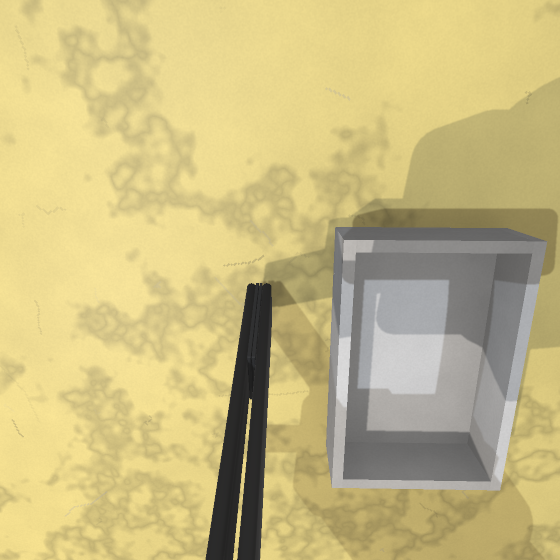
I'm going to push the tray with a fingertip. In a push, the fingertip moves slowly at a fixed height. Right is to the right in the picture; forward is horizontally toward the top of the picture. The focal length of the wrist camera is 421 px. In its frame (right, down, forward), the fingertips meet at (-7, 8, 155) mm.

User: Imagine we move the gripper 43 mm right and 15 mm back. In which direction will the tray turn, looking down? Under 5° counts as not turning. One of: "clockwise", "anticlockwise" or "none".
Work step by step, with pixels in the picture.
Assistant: The push goes from (260, 301) to (373, 340).
In the picture, it goes mostly right.
The center of mass is at (415, 355).
The push's line passes through the center of mass.
Pushing right, through the center of mass, slides it with almost no turn.
Answer: none

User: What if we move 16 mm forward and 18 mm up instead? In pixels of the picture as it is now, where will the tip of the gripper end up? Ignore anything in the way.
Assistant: (255, 272)

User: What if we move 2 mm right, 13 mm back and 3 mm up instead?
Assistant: (264, 338)

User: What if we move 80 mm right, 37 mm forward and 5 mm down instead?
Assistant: (487, 199)
